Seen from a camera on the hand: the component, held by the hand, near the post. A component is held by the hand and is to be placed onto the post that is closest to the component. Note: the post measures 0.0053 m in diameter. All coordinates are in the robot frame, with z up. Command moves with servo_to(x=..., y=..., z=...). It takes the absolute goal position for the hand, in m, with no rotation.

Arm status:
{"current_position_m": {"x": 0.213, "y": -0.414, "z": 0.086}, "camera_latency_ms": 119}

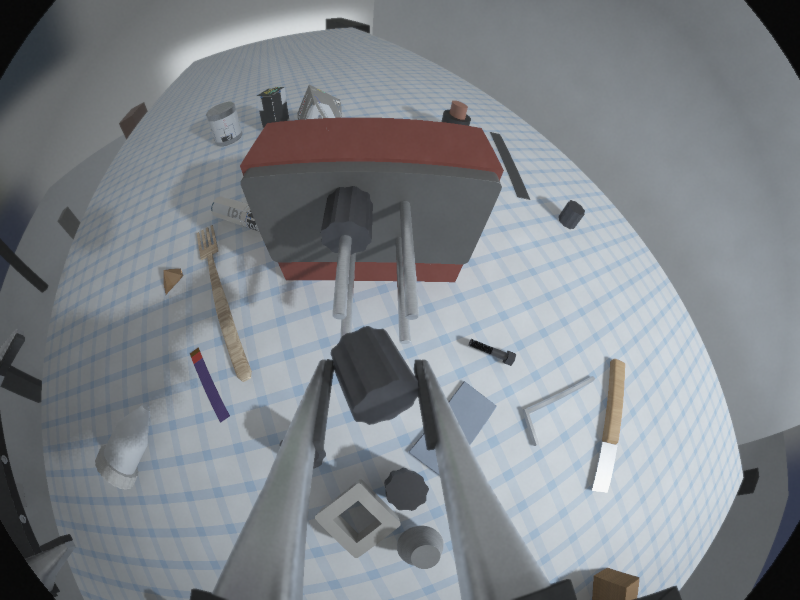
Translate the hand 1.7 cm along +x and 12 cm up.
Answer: servo_to(x=0.230, y=-0.414, z=0.206)
